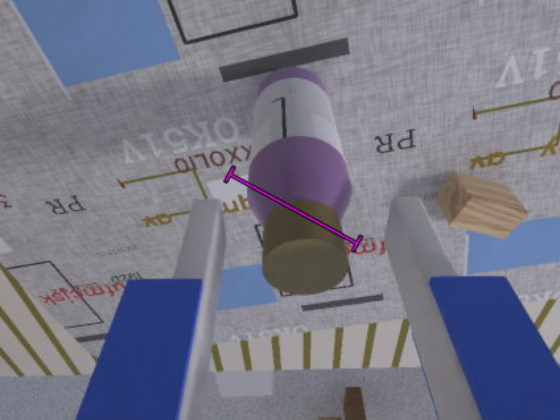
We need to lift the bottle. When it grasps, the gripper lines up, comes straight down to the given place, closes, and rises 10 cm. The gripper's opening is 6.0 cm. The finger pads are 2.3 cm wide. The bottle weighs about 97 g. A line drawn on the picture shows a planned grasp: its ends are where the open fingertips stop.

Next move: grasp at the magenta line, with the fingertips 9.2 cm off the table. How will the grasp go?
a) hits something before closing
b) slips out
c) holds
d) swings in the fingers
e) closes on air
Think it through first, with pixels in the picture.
Open fingertips: (229, 174) and (357, 243)
Way in: clear.
The fingers overlap it by 2.4 cm from their tips.
Width at the pads: 3.0 cm
Once gripped, the pads press on it about 25° from head-on.
Weight: about 97 g
Center of mass: (295, 152), 0.1 cm horizontally from the middle of where it's gripped
The pads can hold that.
Answer: c
